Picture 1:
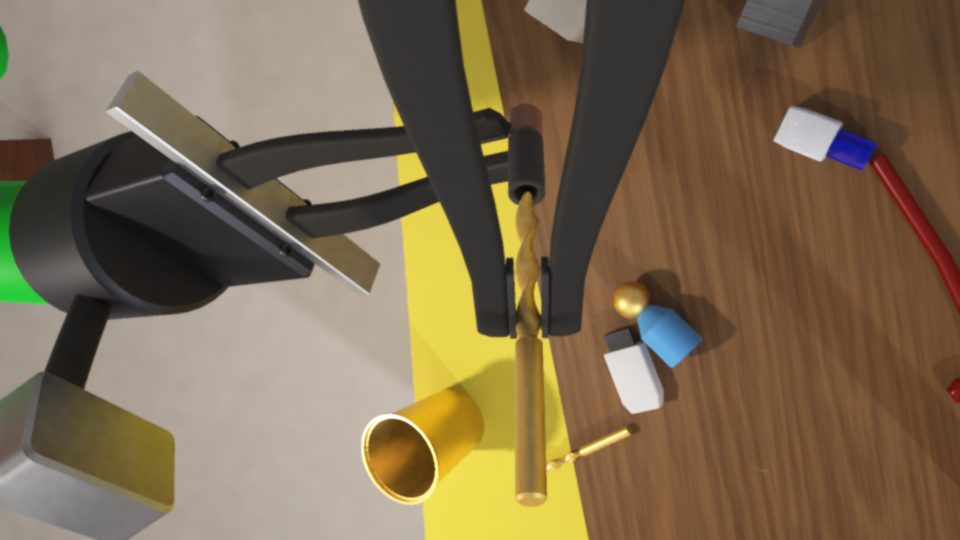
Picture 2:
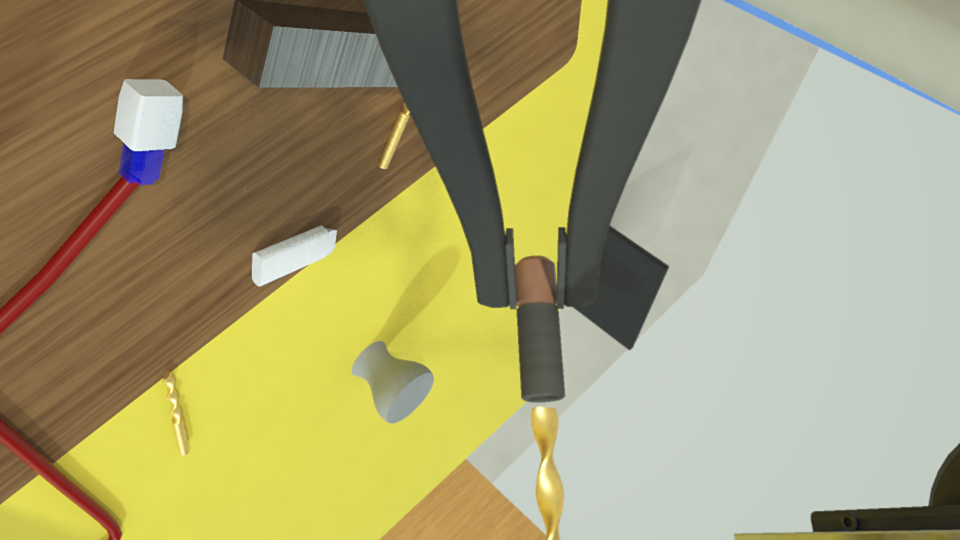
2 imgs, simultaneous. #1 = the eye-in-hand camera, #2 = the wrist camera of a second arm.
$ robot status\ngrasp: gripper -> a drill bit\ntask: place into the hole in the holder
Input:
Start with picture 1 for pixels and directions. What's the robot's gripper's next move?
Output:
It's lined up and straight, so guide it straight in.
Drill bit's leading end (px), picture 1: [527, 200]
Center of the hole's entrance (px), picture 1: [526, 194]
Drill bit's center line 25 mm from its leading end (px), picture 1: [528, 285]
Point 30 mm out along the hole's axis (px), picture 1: [528, 297]
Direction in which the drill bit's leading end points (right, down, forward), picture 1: [0.03, -0.76, 0.65]
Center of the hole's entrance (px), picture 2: [543, 399]
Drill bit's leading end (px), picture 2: [543, 408]
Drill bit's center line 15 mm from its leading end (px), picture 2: [549, 487]
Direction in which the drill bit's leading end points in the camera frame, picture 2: [-0.04, -0.93, 0.36]
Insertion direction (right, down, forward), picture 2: [-0.04, -0.93, 0.36]
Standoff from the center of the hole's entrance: 1.8 mm
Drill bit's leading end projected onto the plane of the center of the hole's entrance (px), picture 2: [543, 399]
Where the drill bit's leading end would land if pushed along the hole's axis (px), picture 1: [526, 194]
